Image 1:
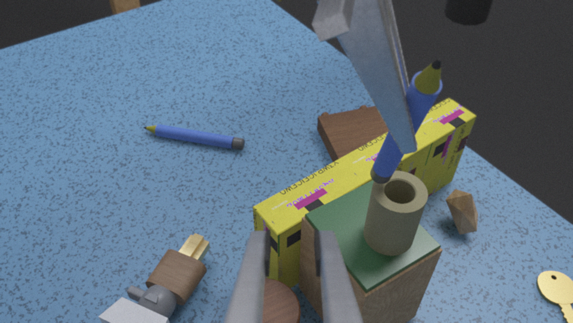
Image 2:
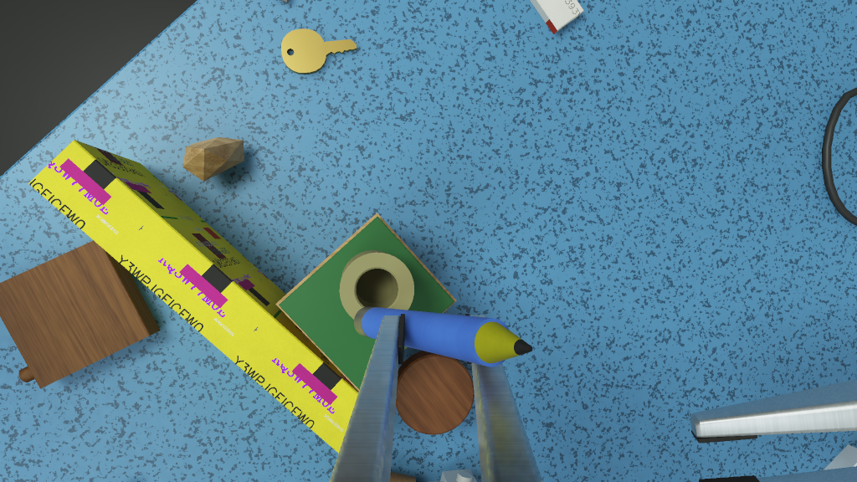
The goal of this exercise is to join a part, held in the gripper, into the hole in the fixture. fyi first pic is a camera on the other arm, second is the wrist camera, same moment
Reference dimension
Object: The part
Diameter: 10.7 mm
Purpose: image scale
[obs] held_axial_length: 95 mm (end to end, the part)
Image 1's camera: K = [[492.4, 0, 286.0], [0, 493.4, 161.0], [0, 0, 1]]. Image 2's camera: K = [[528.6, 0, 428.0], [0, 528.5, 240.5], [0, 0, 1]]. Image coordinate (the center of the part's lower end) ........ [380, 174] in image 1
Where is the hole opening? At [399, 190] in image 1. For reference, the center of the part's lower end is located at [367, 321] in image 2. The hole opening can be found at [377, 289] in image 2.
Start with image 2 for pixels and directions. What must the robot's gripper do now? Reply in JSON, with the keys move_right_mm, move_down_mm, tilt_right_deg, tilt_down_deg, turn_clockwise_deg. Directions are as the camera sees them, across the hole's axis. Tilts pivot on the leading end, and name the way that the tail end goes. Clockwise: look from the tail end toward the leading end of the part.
{"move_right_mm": 4.0, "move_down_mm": -10.8, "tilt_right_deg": -18, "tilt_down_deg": 5, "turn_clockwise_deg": 0}
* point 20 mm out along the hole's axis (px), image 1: [407, 163]
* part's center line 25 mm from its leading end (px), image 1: [391, 153]
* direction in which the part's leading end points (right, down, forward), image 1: [-0.03, 0.42, 0.91]
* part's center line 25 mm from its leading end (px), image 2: [394, 325]
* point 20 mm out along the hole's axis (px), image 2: [380, 295]
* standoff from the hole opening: 5 mm
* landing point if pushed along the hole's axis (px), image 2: [366, 319]
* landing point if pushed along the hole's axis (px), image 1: [378, 182]
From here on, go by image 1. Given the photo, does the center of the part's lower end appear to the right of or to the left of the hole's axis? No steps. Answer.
left
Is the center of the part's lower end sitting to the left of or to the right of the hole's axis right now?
left
